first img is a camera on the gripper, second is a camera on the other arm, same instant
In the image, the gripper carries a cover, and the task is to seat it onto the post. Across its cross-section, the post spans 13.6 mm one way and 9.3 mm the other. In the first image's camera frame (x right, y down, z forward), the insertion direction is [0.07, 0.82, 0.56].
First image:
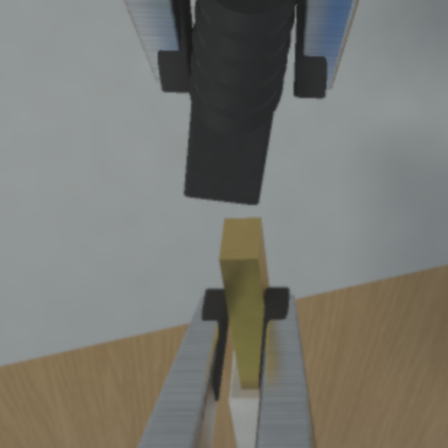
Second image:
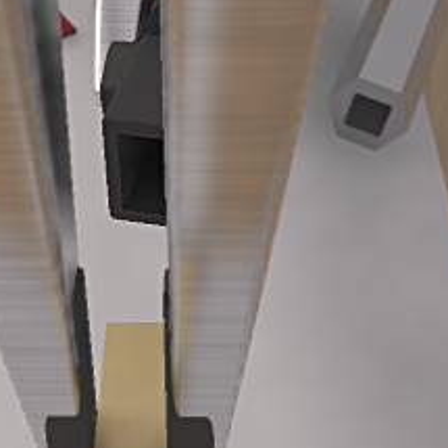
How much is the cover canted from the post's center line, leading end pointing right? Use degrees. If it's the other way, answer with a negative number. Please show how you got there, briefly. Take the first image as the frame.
Leading end at (225, 170)
30 mm back along its center line: (240, 49)
If it were straight, that would be at (207, 47)
The difference has a component of 32.5 px right
At about 5.4 px/mm, that's 32.5 / 5.4 = 6.0 mm
Its back end leans asin(6.0 / 30) = 12° that way, so its leading end points left
Answer: -12
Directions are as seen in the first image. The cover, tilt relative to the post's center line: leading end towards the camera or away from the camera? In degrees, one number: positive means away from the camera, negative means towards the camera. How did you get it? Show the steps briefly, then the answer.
If it were straight, the cover would be seen about 50° from end-on
It's seen about 48° from end-on
Its back end leans 50 - 48 = 2° towards the camera, so its leading end points away from the camera
Answer: 2
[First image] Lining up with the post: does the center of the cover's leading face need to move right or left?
Right
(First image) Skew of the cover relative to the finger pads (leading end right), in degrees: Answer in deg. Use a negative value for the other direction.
-7
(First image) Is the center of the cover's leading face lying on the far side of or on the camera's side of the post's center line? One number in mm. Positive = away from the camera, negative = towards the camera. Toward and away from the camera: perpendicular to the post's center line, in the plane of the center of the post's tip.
-9.3
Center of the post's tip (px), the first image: (240, 237)
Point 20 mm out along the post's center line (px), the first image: (231, 175)
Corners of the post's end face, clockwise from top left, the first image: (224, 218), (261, 217), (258, 258), (218, 259)
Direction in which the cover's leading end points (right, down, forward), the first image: [-0.13, 0.81, 0.57]
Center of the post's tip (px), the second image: (141, 356)
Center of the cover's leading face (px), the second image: (151, 177)
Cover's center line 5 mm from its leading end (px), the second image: (158, 158)
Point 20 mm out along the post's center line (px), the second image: (147, 265)
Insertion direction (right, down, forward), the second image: [-0.03, 0.79, -0.61]
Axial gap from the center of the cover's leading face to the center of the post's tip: 29.9 mm
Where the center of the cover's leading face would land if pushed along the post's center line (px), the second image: (142, 309)
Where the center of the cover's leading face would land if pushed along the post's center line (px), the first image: (239, 267)
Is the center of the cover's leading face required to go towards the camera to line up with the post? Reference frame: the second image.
No
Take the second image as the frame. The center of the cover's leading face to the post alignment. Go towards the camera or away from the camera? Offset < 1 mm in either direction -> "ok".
Away
